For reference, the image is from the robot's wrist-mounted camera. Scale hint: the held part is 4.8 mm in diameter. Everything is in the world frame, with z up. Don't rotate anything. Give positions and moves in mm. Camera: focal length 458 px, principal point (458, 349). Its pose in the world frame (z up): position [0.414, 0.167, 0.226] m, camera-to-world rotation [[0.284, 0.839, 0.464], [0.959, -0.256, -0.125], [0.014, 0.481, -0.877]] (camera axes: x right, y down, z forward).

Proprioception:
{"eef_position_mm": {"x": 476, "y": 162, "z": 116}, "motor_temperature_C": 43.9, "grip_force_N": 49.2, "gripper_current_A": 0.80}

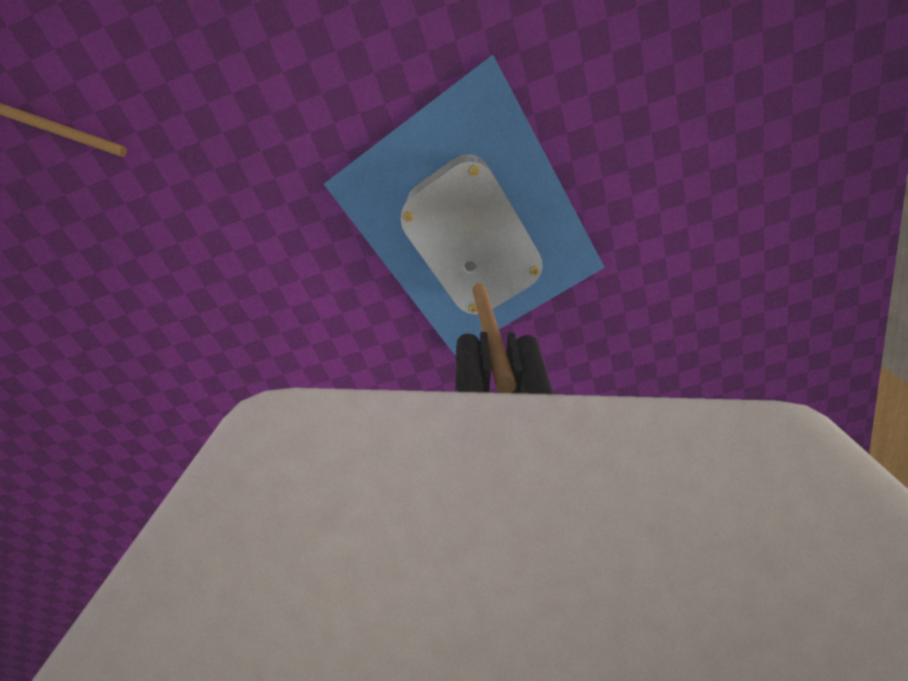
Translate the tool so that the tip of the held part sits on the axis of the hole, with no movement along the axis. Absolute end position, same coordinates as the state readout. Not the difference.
{"x": 480, "y": 159, "z": 116}
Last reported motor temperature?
43.9 C
